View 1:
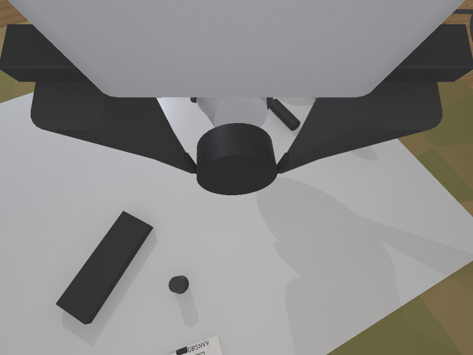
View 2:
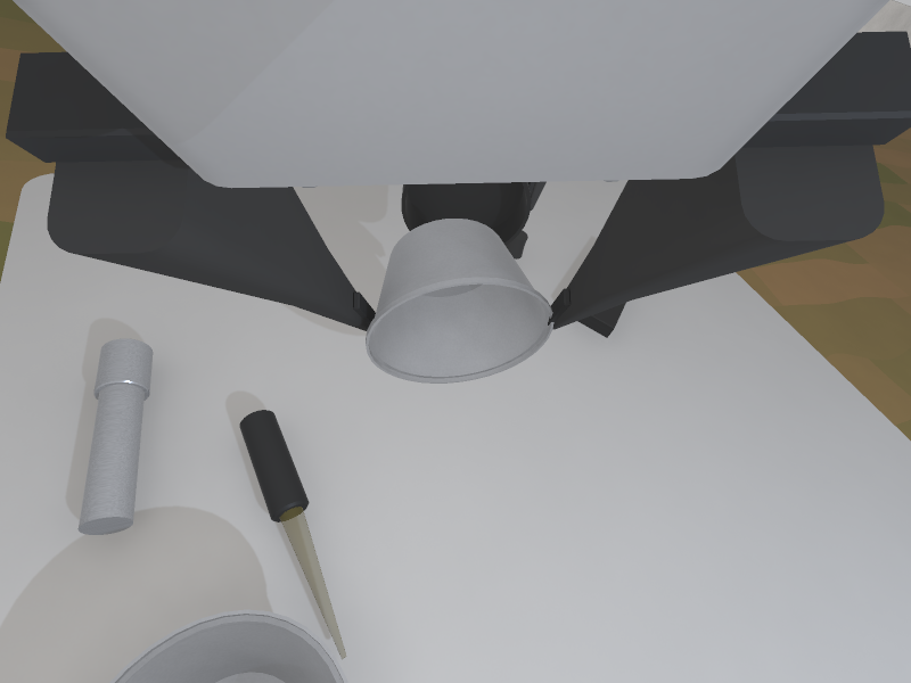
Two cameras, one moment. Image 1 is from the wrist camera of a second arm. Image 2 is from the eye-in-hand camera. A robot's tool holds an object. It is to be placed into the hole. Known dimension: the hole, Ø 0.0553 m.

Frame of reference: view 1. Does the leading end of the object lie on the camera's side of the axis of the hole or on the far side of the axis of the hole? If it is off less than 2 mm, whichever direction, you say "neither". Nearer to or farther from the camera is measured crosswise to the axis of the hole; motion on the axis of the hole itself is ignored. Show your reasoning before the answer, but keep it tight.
View 1: leading end at (241, 118), hole at (234, 149)
View 2: leading end at (447, 261), hole at (466, 209)
Let g be the gap along the axis, d the offset away from view 1's camera, and s the offset to the right in view 1
s ≈ 7.9 mm
In view 1 it looks 25.4 mm out along the axis: 0.81 g - 0.59 d + 0.02 s = 25.4
In view 2 it looks 20.2 mm out along the axis: 0.61 g + 0.75 d - 0.25 s = 20.2
Solving: g = 33.1 mm, d = 2.7 mm
Final answer: far side
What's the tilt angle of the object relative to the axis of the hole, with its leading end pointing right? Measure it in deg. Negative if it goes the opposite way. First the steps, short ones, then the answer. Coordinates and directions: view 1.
Leading end at (241, 118)
20 mm back along its center line: (235, 103)
If it were straight, that would be at (239, 102)
The difference has a component of 3.5 px left
At about 1.1 px/mm, that's 3.5 / 1.1 = 3.2 mm
Its rear end leans asin(3.2 / 20) = 9° that way, so its leading end points right
Final answer: 9
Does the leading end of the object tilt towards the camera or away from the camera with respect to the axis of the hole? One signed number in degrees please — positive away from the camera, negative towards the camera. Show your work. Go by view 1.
Leading end at (241, 118)
20 mm back along its center line: (235, 103)
If it were straight, that would be at (239, 102)
The difference has a component of 0.9 px away from the camera
At about 0.84 px/mm, that's 0.9 / 0.84 = 1.1 mm
Its rear end leans asin(1.1 / 20) = 3° that way, so its leading end points towards the camera
Final answer: -3
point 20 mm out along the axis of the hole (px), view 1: (232, 129)
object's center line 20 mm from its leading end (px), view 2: (454, 300)
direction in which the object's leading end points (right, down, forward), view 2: [-0.14, -0.85, 0.51]
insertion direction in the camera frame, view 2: [0.00, -0.81, 0.59]
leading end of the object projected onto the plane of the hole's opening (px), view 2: (447, 210)
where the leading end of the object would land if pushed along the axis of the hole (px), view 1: (244, 149)
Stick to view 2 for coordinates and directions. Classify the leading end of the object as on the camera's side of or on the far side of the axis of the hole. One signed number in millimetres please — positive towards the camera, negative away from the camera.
-0.2
